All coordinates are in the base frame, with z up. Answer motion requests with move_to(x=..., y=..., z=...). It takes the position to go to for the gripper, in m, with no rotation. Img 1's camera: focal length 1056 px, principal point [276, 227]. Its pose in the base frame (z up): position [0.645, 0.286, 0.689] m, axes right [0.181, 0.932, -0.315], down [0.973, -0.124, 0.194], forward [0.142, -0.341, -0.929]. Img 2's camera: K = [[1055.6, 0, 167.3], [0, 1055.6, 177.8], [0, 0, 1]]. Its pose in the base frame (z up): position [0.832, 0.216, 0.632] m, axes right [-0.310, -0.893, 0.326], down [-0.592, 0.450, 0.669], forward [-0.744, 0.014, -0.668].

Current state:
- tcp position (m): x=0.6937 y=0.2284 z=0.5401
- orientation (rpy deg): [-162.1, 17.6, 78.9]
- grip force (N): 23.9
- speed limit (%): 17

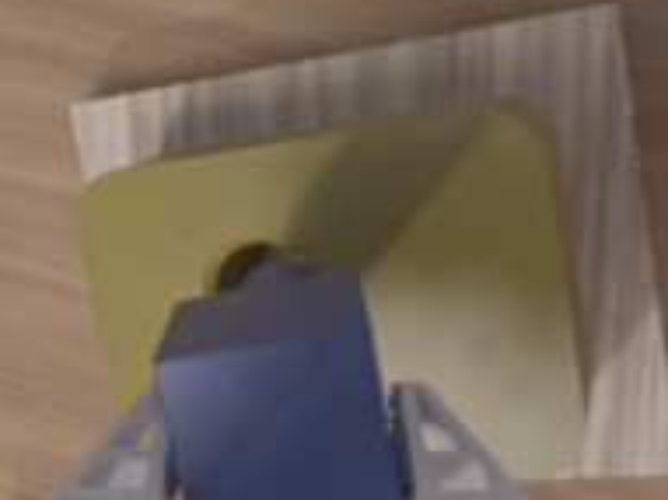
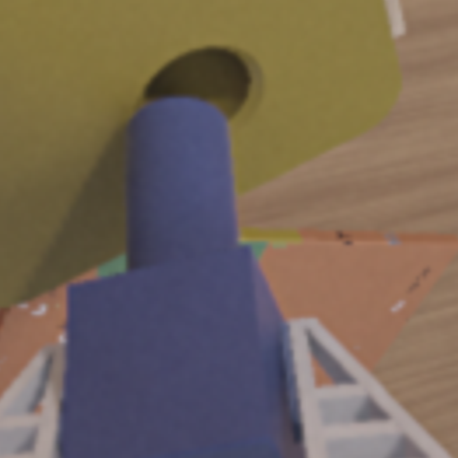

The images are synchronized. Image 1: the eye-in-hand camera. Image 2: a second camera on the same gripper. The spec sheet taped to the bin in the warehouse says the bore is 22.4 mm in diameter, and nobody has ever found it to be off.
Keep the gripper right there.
move_to(x=0.6937, y=0.2284, z=0.5401)

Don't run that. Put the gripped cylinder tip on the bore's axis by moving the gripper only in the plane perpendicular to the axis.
move_to(x=0.6924, y=0.2221, z=0.5401)

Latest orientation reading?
[-162.1, 17.6, 78.9]
